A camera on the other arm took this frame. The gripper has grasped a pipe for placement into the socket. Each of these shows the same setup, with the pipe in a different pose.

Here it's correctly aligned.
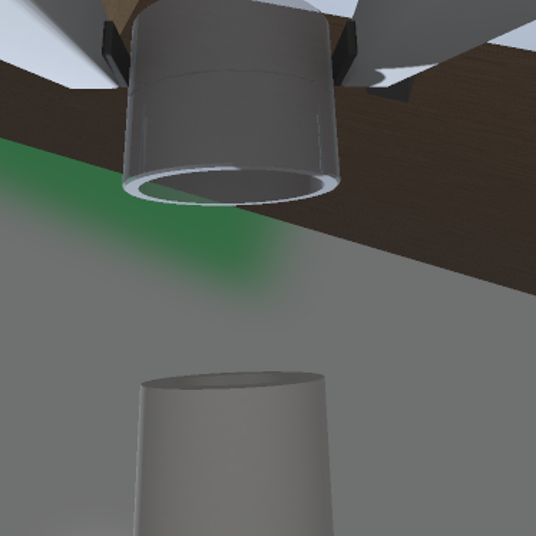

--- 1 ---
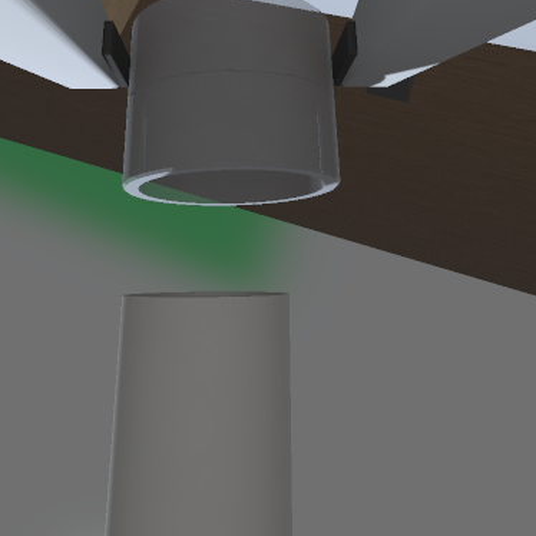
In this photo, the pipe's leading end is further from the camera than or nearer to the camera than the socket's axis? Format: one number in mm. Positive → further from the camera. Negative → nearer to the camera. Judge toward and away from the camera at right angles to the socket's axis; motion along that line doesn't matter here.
5.8
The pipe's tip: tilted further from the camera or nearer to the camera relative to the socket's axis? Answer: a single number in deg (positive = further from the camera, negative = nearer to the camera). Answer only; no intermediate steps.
-3

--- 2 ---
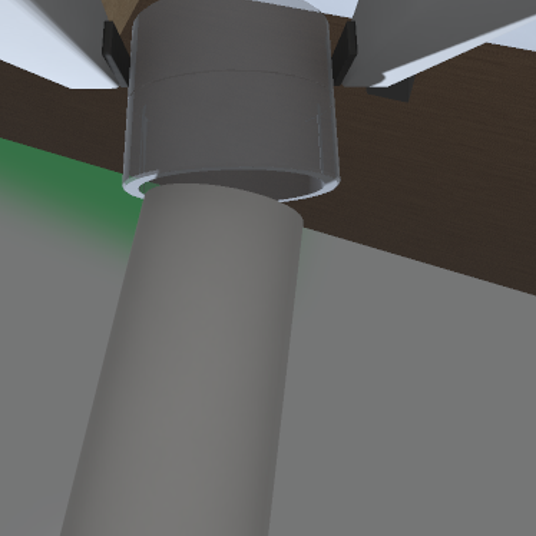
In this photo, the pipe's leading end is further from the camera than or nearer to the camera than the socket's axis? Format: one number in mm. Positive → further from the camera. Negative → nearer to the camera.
3.3
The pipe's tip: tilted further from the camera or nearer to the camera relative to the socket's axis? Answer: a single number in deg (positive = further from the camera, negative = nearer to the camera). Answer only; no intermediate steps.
8

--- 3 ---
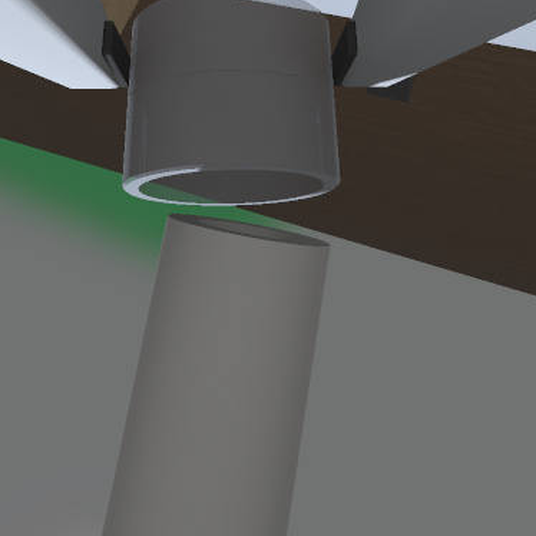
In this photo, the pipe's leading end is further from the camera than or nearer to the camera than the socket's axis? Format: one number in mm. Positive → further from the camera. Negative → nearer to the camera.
1.6
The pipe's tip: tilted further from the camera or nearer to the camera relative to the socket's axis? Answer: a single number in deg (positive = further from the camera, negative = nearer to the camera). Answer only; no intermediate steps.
-11

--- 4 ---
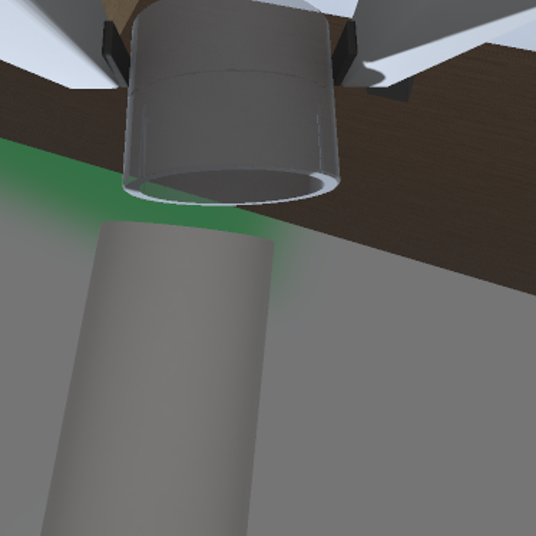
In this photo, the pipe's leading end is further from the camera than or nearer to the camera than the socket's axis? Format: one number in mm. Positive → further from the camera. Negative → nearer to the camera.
-2.4
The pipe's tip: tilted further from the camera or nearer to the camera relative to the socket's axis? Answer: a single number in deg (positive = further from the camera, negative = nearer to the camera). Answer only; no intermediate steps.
-3

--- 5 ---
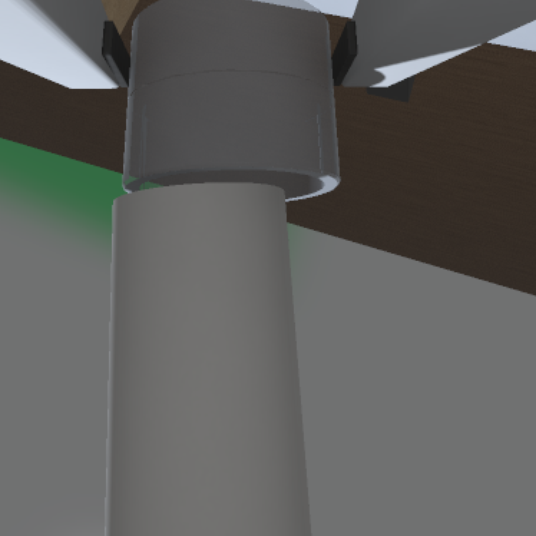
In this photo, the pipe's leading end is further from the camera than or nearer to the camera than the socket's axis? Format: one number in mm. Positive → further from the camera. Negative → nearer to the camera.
-2.7
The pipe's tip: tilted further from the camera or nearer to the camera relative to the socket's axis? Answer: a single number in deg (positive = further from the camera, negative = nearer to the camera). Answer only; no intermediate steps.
-1

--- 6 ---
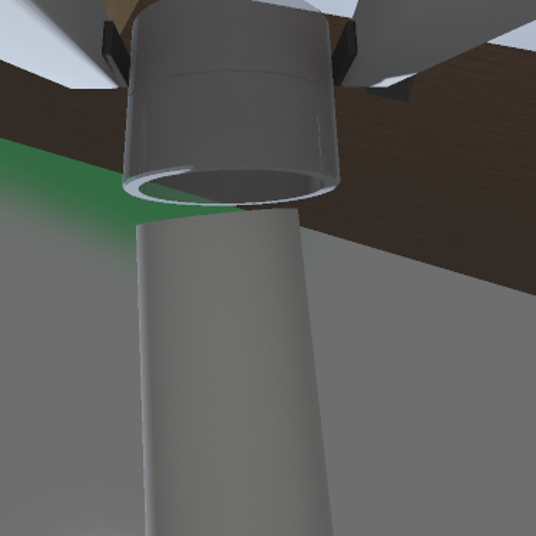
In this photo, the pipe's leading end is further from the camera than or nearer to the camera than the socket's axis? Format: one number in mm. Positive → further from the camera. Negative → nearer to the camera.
3.6
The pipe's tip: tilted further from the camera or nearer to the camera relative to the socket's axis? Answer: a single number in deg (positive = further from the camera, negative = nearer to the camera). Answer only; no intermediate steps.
-5

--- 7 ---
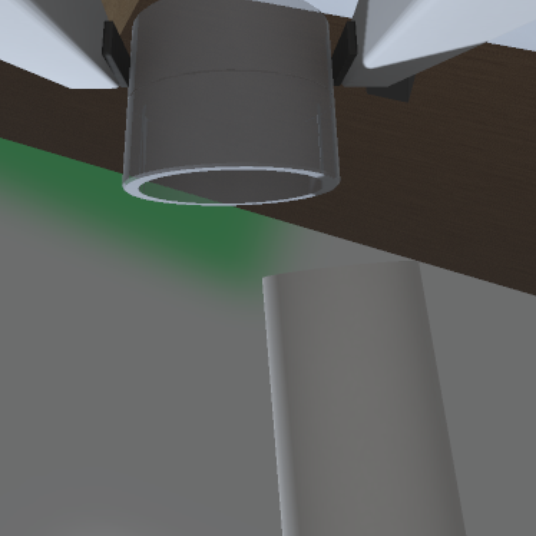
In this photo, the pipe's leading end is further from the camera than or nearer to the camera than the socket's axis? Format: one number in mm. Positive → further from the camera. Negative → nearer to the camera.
10.0
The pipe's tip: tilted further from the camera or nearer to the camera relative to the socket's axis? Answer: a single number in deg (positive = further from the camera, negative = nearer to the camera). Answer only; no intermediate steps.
0
